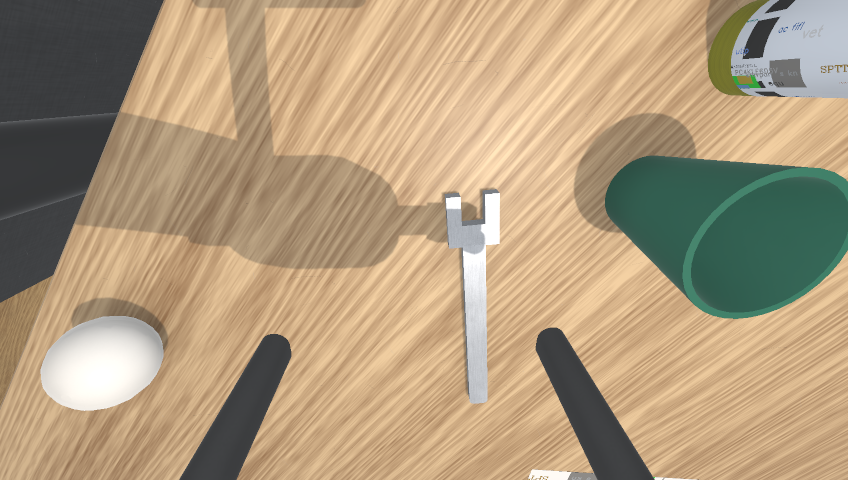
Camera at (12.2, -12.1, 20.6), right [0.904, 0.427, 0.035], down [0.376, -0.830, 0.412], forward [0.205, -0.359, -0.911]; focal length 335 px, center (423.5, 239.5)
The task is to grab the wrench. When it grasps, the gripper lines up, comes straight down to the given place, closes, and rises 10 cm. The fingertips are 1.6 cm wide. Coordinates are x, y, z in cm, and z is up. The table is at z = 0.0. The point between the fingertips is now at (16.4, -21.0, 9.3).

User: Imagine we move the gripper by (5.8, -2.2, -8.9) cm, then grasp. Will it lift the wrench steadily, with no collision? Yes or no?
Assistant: Yes

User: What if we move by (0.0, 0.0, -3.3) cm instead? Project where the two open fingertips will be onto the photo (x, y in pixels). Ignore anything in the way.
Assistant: (312, 300) and (513, 296)

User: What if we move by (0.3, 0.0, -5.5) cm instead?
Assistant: (328, 281) and (508, 277)

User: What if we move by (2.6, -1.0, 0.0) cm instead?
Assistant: (341, 380) and (570, 373)
